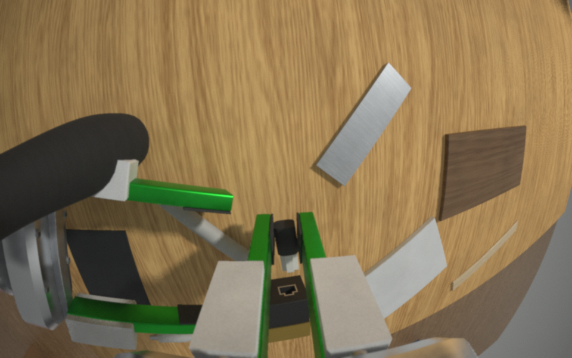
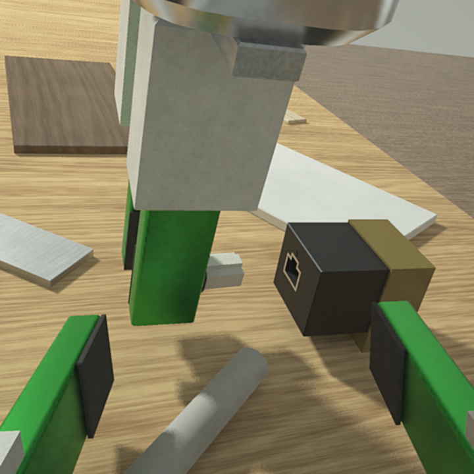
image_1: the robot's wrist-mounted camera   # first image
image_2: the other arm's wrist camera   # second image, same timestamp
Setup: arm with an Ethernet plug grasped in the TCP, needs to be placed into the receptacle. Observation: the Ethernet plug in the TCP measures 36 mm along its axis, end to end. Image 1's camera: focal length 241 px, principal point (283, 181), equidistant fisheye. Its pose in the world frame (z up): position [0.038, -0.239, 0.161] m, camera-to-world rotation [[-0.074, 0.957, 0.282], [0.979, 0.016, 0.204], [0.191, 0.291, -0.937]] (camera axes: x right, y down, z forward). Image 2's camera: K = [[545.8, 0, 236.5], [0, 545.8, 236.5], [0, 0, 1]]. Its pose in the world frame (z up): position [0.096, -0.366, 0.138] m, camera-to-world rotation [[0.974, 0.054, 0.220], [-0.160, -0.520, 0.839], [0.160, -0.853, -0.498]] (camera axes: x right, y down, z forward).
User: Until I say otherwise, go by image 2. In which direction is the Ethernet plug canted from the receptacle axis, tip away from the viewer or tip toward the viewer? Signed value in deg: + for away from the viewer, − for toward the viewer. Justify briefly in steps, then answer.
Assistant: If it were straight, the Ethernet plug would be seen about 72° from end-on
It's seen about 67° from end-on
Its tail end leans 72 - 67 = 5° toward the viewer, so its tip points away from the viewer
Answer: +5
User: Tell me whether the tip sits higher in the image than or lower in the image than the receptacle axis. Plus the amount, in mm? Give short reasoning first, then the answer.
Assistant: Tip at (237, 268), receptacle at (291, 271)
Gap along the axis ≈ 21.1 mm
Pushed straight in, it lands at (289, 267)
Its miss has a component of 4.2 px toward the top of the picture
Scale that way ≈ 2.58 px/mm
Offset = 4.2 / 2.58 = 1.6 mm
Answer: Higher, 1.6 mm
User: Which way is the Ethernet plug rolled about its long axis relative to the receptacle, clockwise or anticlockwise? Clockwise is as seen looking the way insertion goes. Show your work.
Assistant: Across its tip, its midline runs from (232, 258) to (243, 279)
Matched to the receptacle, that would run from (232, 260) to (243, 277)
So it's rolled about 10° clockwise
Answer: Clockwise
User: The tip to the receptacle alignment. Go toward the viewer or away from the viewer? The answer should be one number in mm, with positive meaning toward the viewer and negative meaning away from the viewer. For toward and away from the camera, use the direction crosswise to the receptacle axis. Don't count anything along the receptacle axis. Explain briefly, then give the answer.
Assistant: Image 2: tip at (237, 268), receptacle at (291, 271)
Image 1: tip at (290, 267), receptacle at (287, 289)
Let g be the gap along the axis, d the offset away from image 2's camera, and s the offset downward in image 2
s ≈ -1.6 mm
In image 2 it looks 20.3 mm out along the axis: 0.91 g + 0.41 d = 20.3
In image 1 it looks 2.8 mm across the axis (right is positive): 0.7 d - 0.71 s = 2.8
Solving: g = 21.2 mm, d = 2.4 mm
Answer: +2.4
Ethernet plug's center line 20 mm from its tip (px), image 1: (287, 245)
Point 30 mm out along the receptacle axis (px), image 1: (286, 258)
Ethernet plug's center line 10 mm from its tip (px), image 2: (213, 271)
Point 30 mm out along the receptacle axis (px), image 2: (217, 273)
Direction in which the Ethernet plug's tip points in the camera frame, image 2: [0.92, -0.06, 0.39]
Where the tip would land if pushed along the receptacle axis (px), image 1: (291, 288)
